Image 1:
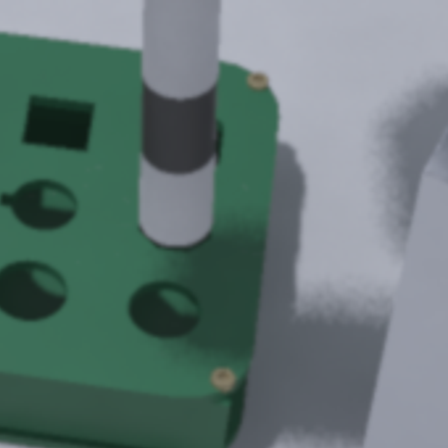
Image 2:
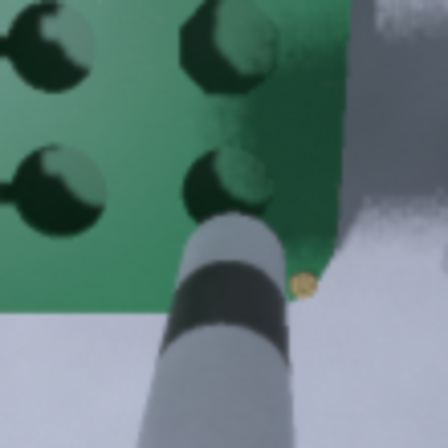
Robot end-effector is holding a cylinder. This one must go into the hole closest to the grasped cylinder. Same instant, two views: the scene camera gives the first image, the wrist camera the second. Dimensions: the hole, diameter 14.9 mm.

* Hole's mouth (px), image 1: [164, 309]
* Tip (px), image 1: [175, 218]
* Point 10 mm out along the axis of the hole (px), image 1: [168, 278]
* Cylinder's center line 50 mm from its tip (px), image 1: [180, 38]
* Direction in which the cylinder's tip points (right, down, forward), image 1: [0.07, 0.69, 0.72]
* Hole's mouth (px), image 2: [226, 192]
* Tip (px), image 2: [233, 263]
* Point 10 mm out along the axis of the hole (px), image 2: [228, 208]
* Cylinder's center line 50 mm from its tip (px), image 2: [218, 428]
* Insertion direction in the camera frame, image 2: [0.00, -0.39, 0.92]
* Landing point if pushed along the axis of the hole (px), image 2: [226, 204]
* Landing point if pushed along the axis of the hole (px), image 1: [163, 317]
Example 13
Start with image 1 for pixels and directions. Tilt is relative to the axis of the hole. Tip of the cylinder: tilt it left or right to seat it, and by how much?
Left by 4°
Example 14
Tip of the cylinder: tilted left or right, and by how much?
Right by 4°
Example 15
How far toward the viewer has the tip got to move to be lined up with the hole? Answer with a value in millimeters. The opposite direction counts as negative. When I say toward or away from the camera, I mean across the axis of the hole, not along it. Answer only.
-2.0
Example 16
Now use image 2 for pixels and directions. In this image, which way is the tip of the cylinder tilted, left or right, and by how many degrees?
Right, 4 degrees
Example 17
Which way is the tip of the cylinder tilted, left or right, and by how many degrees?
Right, 4 degrees
